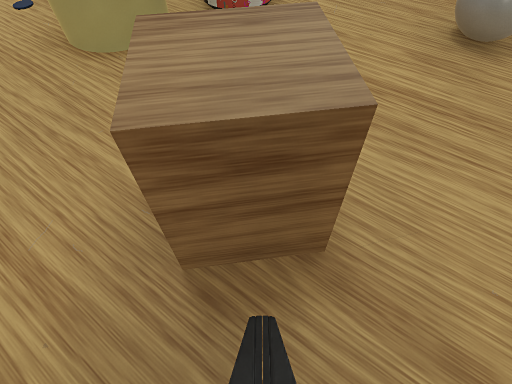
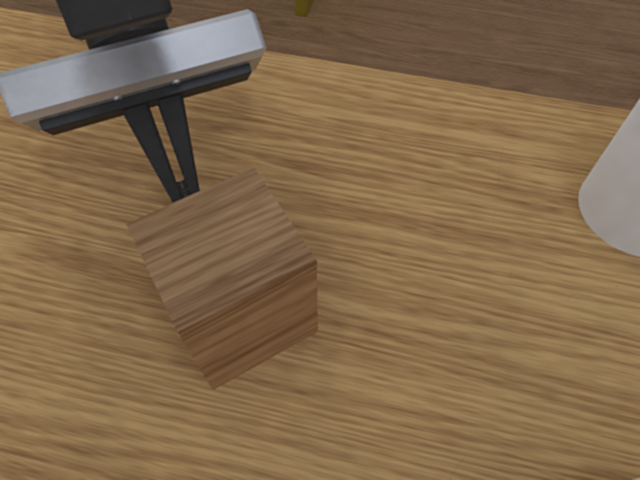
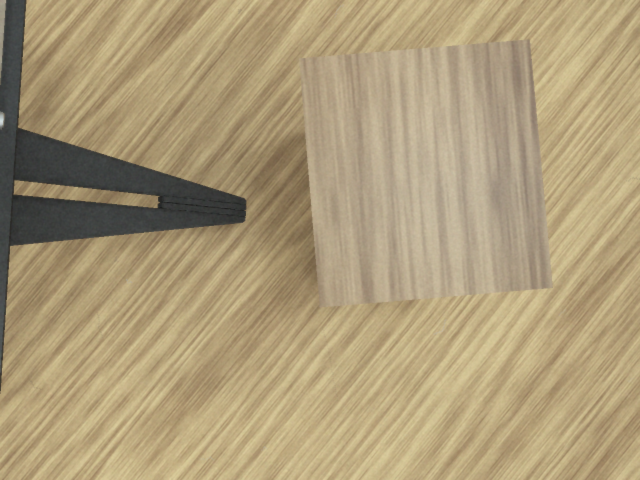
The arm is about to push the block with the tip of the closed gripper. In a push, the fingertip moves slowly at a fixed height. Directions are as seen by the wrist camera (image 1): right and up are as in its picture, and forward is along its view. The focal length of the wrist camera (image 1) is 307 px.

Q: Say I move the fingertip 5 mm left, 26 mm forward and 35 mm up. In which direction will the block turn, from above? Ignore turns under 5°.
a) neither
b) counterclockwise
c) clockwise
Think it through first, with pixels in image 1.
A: The push goes from (262, 320) to (249, 224).
In image 1, it goes mostly up.
The center of mass is at (243, 149). Projected to the push's height, it's at (246, 197).
The push's line passes through the center of mass.
Pushing up, through the center of mass, slides it with almost no turn.
Answer: a

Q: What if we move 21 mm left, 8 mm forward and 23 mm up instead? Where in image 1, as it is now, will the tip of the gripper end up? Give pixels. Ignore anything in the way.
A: (211, 258)

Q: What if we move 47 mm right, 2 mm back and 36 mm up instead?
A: (384, 228)
